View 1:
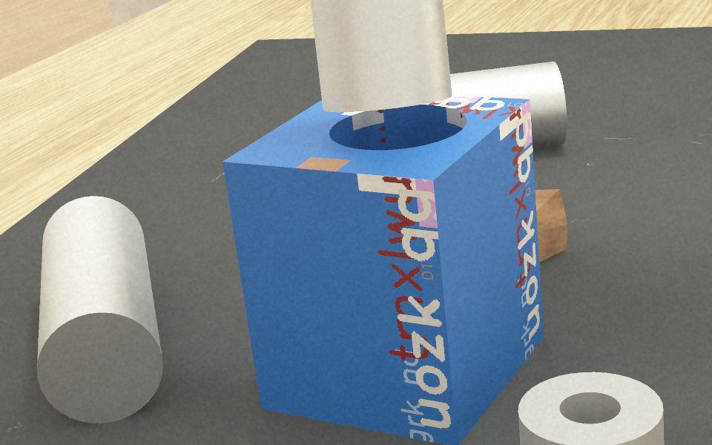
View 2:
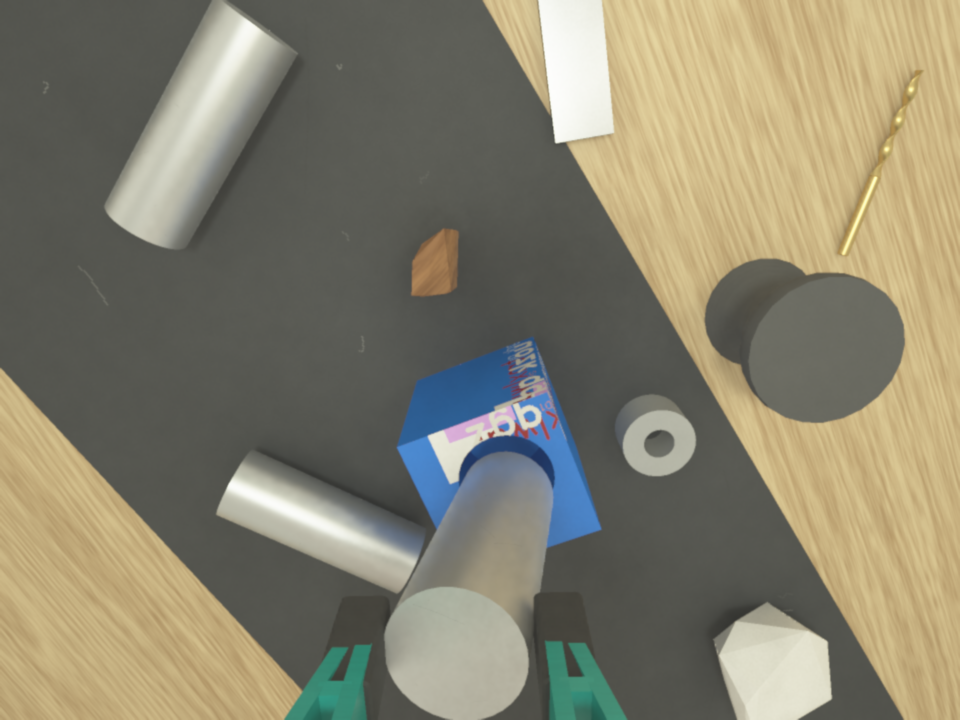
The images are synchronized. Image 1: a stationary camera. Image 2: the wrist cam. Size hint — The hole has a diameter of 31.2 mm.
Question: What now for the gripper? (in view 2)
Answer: Tilt the gripped peg's tail end 9° right and 8° away from the camera, pivoting on its tip. Move the gripped peg 2.3 mm towards the camera. Then guide it straight in.
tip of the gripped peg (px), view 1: (387, 102)
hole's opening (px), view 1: (397, 126)
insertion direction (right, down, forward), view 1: [0.11, 0.92, 0.38]
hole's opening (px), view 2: (506, 479)
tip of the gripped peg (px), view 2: (507, 495)
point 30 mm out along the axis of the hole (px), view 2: (509, 531)
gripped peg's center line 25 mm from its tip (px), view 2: (495, 530)
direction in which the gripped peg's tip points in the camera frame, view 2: [0.17, -0.18, 0.97]
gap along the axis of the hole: 6.3 mm
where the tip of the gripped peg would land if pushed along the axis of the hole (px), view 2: (506, 485)
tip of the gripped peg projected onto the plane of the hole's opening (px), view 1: (390, 129)
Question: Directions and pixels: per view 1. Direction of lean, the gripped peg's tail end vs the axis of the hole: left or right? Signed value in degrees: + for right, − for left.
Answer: 0
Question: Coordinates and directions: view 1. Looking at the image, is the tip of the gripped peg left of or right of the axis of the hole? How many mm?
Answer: 1.7 mm left
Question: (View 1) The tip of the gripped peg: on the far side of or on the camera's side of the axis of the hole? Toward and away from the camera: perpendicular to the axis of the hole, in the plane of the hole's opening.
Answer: camera's side
